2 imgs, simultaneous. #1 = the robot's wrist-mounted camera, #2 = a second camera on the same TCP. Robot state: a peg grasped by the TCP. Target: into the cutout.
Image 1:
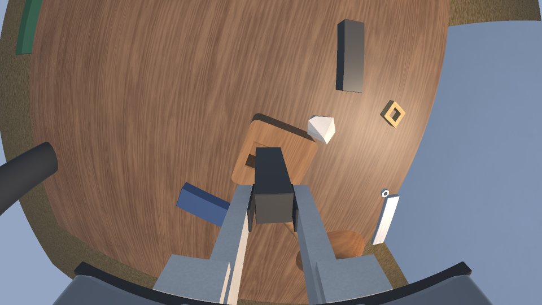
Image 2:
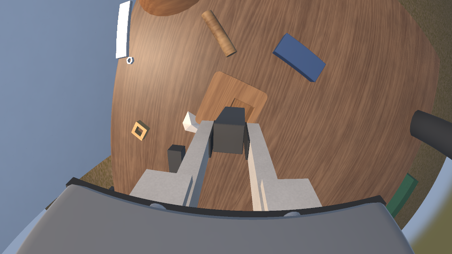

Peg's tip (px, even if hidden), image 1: (268, 158)
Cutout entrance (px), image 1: (261, 158)
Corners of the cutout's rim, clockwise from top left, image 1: (253, 142), (278, 151), (268, 173), (244, 165)
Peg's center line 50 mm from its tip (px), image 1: (272, 192)
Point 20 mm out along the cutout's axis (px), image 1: (260, 168)
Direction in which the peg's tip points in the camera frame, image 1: [-0.07, -0.38, 0.92]
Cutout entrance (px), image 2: (240, 113)
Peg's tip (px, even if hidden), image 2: (234, 116)
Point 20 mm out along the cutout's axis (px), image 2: (240, 117)
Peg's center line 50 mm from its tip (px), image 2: (230, 131)
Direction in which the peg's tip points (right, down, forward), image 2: [0.10, -0.28, 0.95]
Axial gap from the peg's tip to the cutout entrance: 5.8 mm
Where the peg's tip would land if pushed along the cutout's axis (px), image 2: (234, 115)
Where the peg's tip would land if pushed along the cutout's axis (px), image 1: (268, 155)
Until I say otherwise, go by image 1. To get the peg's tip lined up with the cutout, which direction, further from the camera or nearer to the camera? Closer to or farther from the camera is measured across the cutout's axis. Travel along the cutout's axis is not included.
Further
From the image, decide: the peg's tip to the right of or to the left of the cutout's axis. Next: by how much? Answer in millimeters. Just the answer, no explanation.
Right, 5.5 mm
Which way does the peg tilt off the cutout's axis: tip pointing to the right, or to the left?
Left
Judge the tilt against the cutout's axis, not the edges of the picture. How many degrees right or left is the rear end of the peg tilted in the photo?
2° right.
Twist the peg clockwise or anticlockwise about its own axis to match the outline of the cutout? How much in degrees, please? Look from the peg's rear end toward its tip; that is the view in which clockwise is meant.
Clockwise, 22 degrees
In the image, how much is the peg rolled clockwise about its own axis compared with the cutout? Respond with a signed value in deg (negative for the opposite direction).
-22
